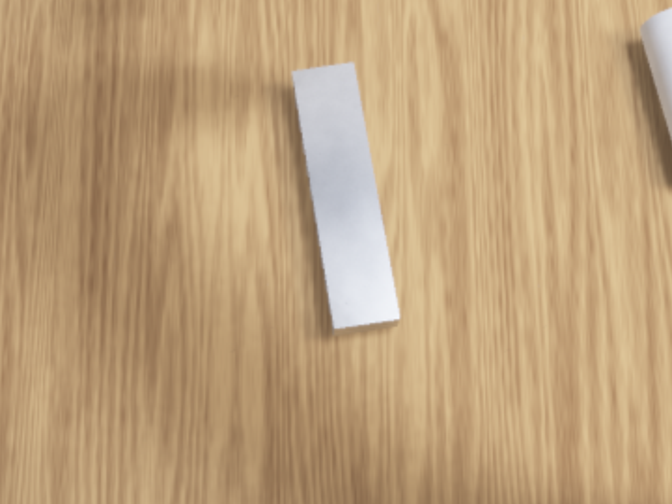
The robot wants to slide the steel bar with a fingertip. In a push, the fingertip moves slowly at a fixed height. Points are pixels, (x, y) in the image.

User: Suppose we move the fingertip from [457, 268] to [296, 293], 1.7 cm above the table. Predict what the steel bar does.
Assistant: It slides, and turns clockwise by about 35° (seen from above).
